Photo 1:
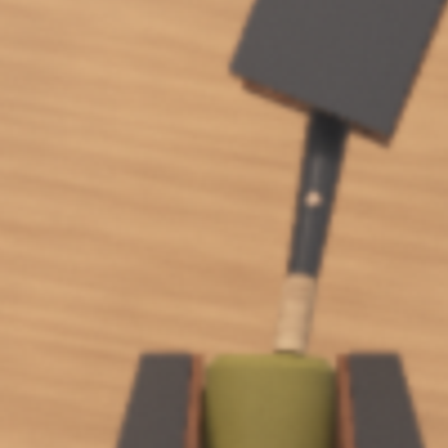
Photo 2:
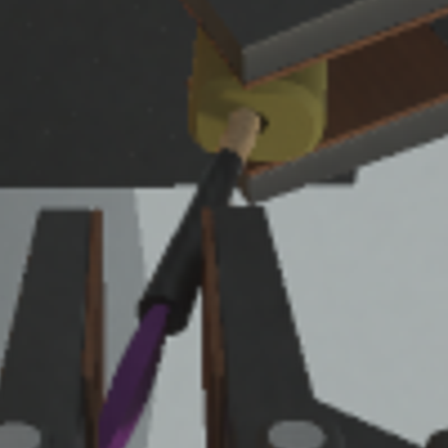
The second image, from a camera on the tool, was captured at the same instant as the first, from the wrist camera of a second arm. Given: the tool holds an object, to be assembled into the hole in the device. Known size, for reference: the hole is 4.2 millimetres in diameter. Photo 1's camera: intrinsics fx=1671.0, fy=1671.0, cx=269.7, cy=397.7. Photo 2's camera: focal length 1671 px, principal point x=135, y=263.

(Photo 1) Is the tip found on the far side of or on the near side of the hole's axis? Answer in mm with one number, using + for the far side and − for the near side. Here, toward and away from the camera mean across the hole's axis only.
0.4
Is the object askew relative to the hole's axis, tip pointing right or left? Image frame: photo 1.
Left
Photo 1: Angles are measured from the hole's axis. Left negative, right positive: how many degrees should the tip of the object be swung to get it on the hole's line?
7°
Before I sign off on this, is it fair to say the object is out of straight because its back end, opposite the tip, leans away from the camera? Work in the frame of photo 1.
Yes
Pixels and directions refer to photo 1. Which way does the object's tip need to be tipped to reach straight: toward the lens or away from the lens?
Away from the lens, by 11°.
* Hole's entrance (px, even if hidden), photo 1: x=280, y=357
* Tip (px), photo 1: x=288, y=353
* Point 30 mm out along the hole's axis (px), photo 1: x=292, y=75
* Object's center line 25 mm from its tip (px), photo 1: x=327, y=133
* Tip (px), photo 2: x=246, y=120
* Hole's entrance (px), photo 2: x=250, y=123
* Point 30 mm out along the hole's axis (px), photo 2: x=232, y=315
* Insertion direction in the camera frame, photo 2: [0.11, -0.75, 0.65]
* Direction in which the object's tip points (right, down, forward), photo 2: [0.30, -0.64, 0.71]
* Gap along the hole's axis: 0.5 mm
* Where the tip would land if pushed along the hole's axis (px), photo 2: x=246, y=117
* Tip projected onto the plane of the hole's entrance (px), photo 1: x=288, y=358
